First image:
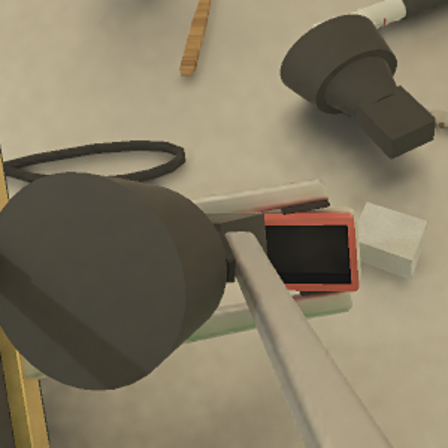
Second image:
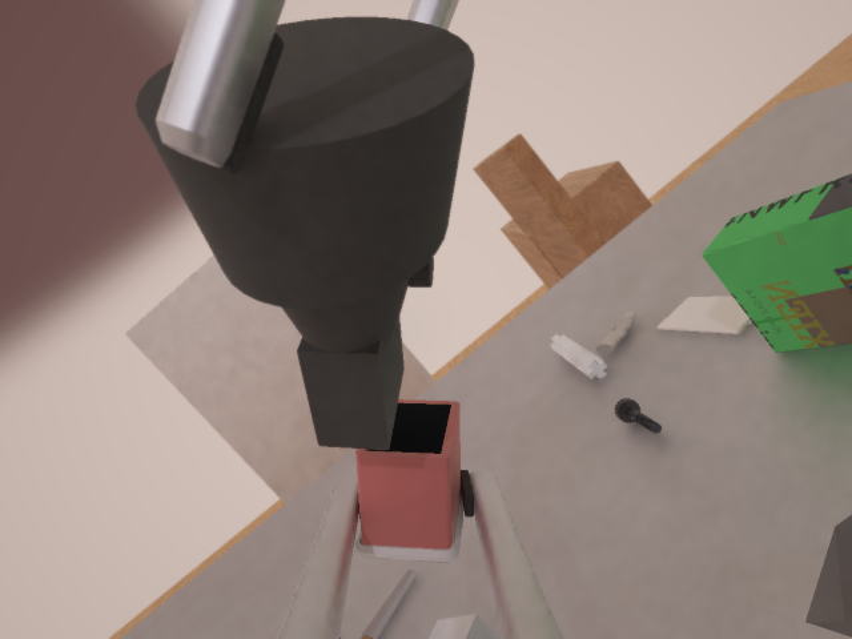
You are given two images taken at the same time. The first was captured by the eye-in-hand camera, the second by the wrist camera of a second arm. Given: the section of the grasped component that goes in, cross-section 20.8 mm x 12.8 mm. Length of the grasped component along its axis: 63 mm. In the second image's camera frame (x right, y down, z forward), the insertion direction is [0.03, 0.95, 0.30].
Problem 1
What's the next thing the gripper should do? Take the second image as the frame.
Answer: Swing the grasped component's tail end 2.6 degrees right and 21.3 degrees away from the camera, pivoting on its leading end. Move the grasped component 9.5 mm right and 16.2 mm away from the camera. Then slide it straight in.
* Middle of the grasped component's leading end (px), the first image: (231, 237)
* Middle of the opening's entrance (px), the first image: (304, 254)
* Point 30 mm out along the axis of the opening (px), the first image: (299, 270)
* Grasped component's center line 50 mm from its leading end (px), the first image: (116, 267)
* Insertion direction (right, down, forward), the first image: [0.29, 0.10, 0.95]
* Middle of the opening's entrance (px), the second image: (411, 425)
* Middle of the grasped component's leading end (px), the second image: (364, 408)
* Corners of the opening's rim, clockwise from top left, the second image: (386, 402), (451, 404), (441, 453), (365, 450)
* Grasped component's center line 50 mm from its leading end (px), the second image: (327, 163)
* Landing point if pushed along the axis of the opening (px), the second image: (368, 466)
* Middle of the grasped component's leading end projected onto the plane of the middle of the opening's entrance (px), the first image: (237, 232)
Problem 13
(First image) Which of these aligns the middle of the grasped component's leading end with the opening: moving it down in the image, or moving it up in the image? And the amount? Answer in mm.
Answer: Down, 5.3 mm
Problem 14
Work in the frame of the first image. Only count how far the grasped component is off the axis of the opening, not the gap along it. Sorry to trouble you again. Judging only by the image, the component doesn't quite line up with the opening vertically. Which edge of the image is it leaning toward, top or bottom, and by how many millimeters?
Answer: Top, 5.3 mm
